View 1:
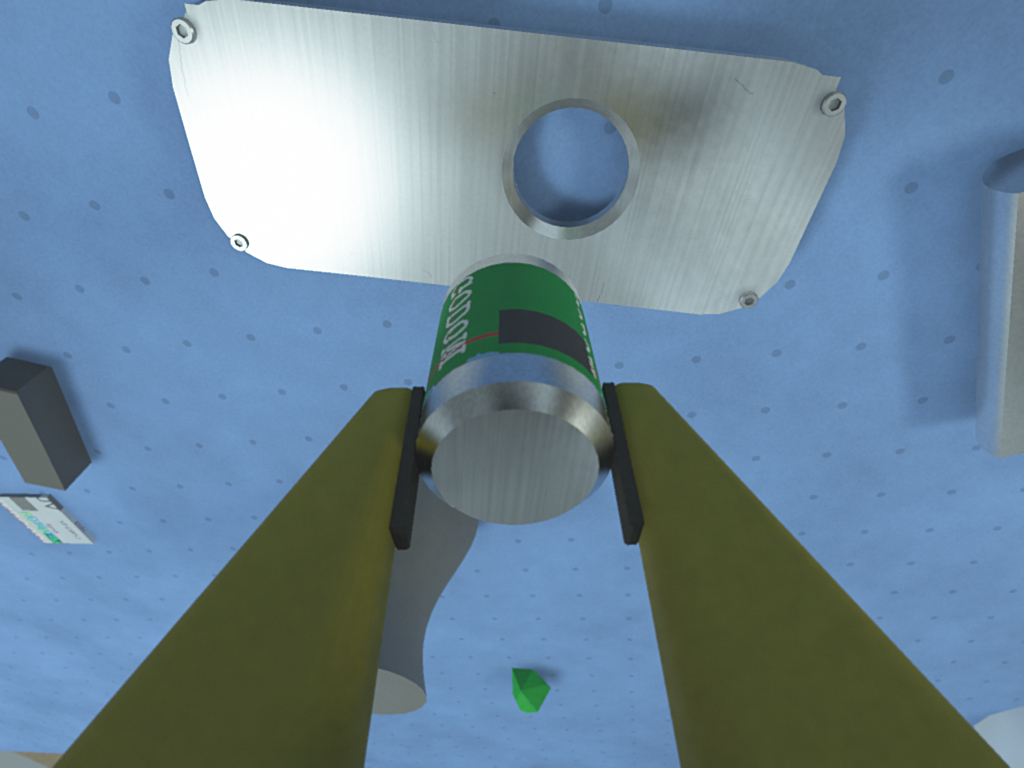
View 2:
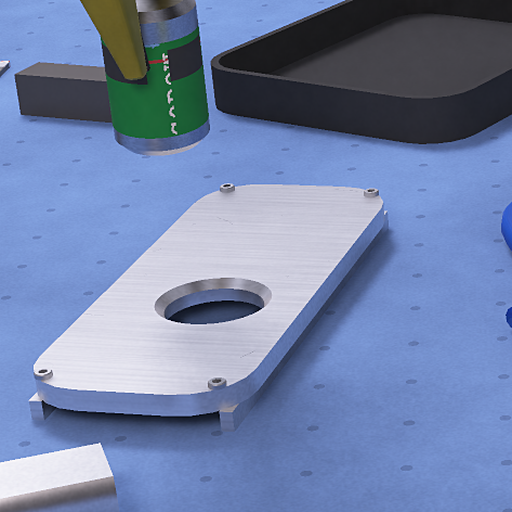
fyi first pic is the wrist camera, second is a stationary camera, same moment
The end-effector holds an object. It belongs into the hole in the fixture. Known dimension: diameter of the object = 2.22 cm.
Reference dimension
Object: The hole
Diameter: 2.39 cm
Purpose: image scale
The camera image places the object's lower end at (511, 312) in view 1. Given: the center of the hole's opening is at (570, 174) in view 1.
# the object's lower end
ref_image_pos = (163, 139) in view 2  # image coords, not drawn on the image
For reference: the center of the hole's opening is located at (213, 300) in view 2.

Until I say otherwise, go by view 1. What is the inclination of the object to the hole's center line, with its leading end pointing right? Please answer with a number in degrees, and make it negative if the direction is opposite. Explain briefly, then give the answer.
Leading end at (511, 312)
30 mm back along its center line: (514, 442)
If it were straight, that would be at (492, 447)
The difference has a component of 22.1 px right
At about 8.53 px/mm, that's 22.1 / 8.53 = 2.6 mm
Its back end leans asin(2.6 / 30) = 5° that way, so its leading end points left
Final answer: -5
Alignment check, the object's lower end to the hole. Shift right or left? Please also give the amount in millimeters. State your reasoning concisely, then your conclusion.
Leading end at (511, 312), hole at (570, 174)
Gap along the axis ≈ 36.9 mm
Pushed straight in, it lands at (524, 222)
Its miss has a component of 41.7 px left
Scale that way ≈ 4.77 px/mm
Offset = 41.7 / 4.77 = 8.7 mm
Final answer: Right, 8.7 mm
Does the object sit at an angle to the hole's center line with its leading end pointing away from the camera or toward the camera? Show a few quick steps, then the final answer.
Leading end at (511, 312)
30 mm back along its center line: (514, 442)
If it were straight, that would be at (492, 447)
The difference has a component of 6.3 px toward the camera
At about 5.93 px/mm, that's 6.3 / 5.93 = 1.1 mm
Its back end leans asin(1.1 / 30) = 2° that way, so its leading end points away from the camera
Final answer: Away
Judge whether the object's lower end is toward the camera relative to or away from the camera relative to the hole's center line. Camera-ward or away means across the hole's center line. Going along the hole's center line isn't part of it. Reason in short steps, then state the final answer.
View 1: leading end at (511, 312), hole at (570, 174)
View 2: leading end at (163, 139), hole at (213, 300)
Let g be the gap along the axis, d the offset away from view 1's camera, and s the offset to the right in view 1
s ≈ -8.7 mm
In view 1 it looks 20.1 mm out along the axis: 0.3 g + 0.95 d + 0.12 s = 20.1
In view 2 it looks 38.6 mm out along the axis: 0.92 g + 0.13 d - 0.36 s = 38.6
Solving: g = 37.1 mm, d = 10.6 mm
Final answer: Away
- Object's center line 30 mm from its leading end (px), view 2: (147, 17)
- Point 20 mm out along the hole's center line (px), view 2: (203, 221)
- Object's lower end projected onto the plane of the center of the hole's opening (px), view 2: (182, 285)
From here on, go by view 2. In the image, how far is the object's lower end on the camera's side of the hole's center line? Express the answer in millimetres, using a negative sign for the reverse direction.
-11.8
